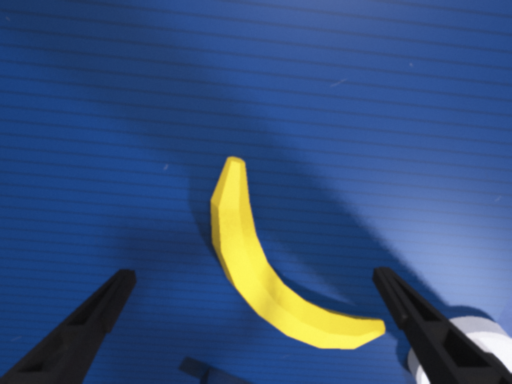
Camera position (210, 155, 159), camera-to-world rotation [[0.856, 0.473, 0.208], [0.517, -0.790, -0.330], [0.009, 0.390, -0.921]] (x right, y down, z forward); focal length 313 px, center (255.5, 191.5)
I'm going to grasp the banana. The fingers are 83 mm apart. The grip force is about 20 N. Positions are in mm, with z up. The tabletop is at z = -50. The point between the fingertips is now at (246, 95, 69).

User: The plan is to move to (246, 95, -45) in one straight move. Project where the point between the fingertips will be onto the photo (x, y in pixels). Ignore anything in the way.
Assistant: (253, 169)

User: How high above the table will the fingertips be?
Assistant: 5 mm

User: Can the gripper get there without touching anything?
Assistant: Yes.

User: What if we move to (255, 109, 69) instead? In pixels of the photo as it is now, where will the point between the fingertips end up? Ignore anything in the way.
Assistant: (298, 256)

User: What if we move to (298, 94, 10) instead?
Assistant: (333, 247)

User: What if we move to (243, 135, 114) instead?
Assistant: (359, 268)

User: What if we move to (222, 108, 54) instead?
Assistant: (216, 195)
